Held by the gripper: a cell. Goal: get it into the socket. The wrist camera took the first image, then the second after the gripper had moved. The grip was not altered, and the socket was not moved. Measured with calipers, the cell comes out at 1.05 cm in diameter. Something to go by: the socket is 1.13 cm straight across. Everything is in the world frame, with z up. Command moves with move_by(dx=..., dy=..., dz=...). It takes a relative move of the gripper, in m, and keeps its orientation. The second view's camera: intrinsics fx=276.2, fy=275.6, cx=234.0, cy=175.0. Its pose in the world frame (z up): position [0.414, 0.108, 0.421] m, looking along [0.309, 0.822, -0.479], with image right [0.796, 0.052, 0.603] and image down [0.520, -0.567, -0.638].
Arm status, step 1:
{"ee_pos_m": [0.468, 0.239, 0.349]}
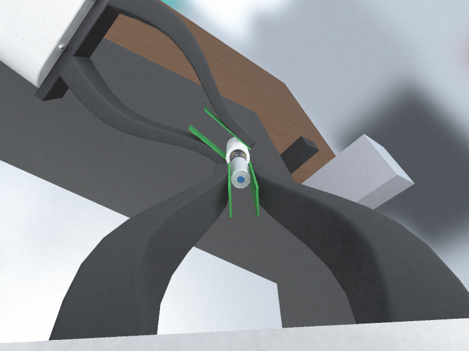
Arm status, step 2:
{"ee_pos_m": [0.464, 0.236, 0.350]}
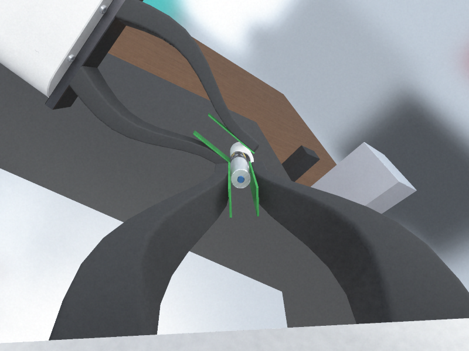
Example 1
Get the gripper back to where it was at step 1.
move_by(dx=0.004, dy=0.003, dz=-0.001)

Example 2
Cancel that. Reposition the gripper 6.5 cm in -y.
move_by(dx=0.000, dy=-0.065, dz=0.000)
